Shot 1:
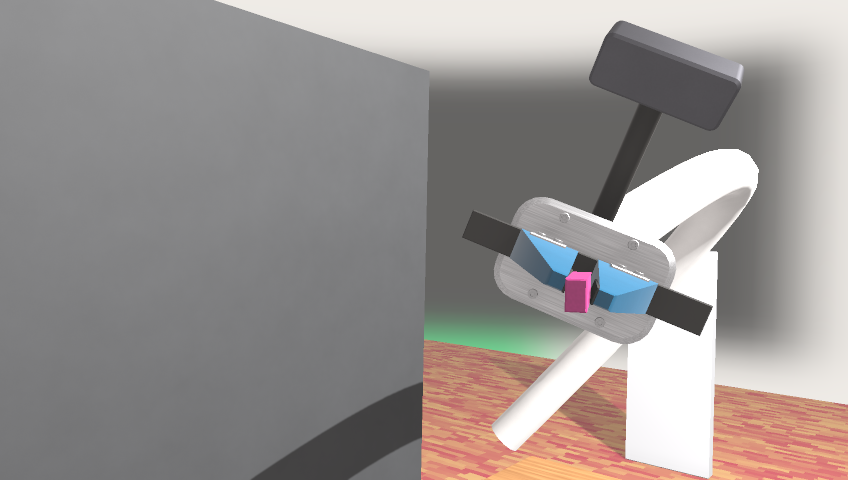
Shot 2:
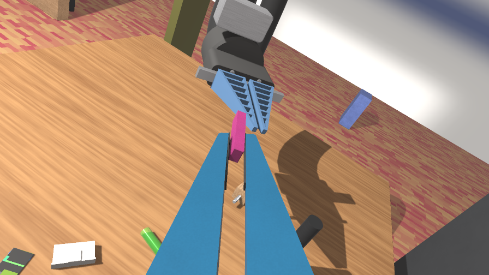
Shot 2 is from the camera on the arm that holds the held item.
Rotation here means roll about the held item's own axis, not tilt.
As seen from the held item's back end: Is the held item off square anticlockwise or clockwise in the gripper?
clockwise
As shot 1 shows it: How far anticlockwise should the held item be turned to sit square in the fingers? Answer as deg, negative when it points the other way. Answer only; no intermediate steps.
-21
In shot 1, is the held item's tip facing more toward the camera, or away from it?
toward
